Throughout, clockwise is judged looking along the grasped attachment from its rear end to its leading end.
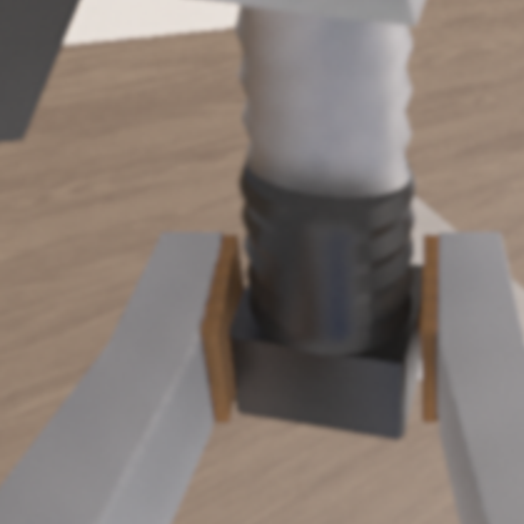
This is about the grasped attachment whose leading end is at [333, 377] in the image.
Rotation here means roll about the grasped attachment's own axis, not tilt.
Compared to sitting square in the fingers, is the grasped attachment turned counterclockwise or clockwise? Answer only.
Clockwise
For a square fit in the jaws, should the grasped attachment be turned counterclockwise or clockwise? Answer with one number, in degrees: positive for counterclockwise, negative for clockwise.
9
